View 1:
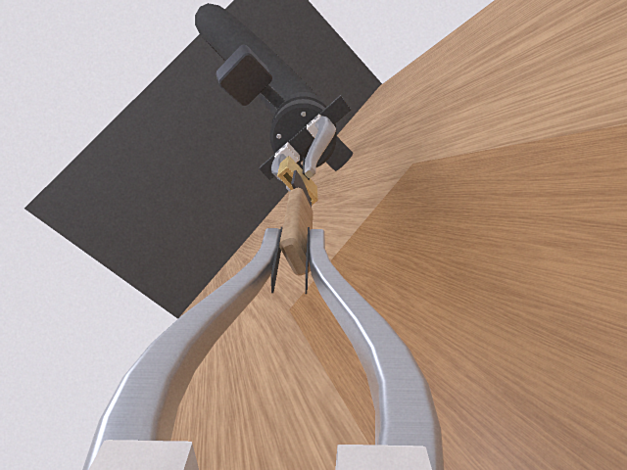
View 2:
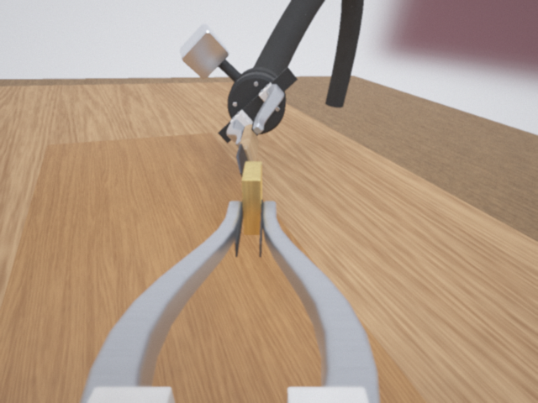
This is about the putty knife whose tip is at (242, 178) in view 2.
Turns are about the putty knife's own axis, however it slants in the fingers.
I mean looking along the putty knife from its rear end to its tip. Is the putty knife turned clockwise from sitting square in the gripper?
No

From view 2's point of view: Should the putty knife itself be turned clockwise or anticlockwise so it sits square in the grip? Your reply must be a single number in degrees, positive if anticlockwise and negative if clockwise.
24

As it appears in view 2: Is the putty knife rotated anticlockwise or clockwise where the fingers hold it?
Clockwise
